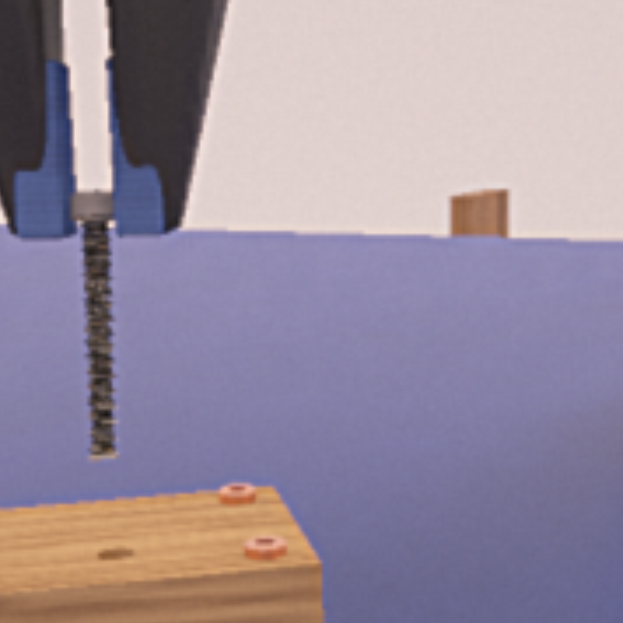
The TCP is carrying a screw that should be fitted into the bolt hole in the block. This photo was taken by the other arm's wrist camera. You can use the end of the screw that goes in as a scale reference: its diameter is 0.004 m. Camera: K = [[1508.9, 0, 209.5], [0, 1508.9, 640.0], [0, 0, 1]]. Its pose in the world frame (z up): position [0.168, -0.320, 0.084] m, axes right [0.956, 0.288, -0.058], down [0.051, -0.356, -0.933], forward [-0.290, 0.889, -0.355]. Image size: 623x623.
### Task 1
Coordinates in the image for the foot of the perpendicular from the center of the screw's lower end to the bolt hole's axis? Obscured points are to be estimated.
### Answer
(110, 494)

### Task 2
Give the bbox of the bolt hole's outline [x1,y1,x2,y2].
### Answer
[96, 548, 134, 559]

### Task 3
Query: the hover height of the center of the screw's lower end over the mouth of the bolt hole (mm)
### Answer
7.3

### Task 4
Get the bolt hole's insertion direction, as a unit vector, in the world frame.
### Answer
[0.00, 0.00, -1.00]

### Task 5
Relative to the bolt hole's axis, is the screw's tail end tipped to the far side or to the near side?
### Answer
far side

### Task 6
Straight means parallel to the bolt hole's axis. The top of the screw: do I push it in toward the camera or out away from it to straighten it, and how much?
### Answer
In toward the camera, 12.6 degrees

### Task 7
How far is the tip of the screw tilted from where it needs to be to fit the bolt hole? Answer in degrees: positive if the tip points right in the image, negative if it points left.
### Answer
-3.0°

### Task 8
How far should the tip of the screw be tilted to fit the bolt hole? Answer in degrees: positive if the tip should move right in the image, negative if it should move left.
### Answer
+3.0°

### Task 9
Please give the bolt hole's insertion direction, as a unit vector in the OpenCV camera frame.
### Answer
[0.06, 0.93, 0.35]

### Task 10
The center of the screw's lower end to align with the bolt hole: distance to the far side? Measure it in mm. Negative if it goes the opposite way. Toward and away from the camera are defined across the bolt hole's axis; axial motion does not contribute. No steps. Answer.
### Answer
-17.3

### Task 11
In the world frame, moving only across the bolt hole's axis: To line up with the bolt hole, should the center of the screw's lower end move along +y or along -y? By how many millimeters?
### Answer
15.9 mm -y

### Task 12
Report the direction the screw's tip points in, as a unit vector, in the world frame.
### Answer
[0.03, -0.22, -0.97]

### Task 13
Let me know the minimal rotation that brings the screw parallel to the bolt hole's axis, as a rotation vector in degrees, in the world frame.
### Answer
[13, 2, 0]

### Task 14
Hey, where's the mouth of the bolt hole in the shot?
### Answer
(115, 554)

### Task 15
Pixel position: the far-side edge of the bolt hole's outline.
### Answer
(115, 548)

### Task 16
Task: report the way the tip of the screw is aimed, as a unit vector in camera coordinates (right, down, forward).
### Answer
[0.02, 0.99, 0.14]

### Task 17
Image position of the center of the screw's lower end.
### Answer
(103, 459)

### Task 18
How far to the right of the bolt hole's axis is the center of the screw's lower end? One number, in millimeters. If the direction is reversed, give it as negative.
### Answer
-0.5

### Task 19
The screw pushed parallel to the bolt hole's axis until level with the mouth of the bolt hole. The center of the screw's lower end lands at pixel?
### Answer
(108, 514)

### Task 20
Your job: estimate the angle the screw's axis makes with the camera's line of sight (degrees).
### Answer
88.9
